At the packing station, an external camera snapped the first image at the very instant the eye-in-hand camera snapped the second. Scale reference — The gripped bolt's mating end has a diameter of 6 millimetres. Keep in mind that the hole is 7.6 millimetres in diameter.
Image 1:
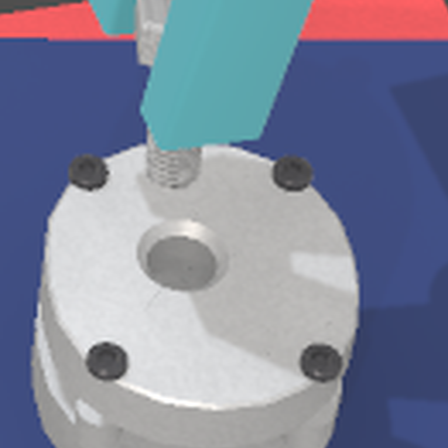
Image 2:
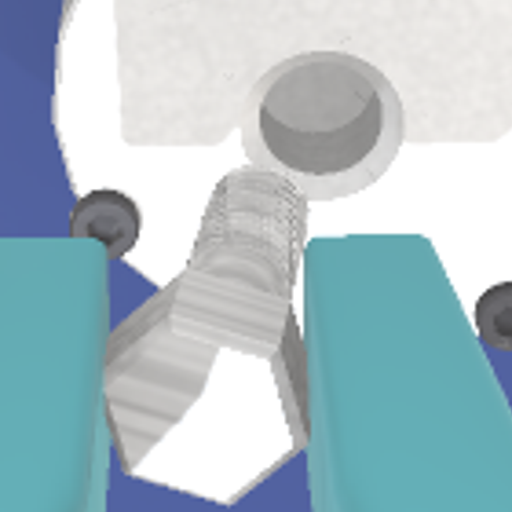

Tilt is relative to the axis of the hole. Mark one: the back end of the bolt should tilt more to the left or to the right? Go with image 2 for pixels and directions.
right

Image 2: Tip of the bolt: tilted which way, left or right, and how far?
8.8° to the right

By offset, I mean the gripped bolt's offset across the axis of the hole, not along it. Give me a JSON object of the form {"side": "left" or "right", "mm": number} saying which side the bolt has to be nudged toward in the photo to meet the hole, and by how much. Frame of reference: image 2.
{"side": "right", "mm": 4}
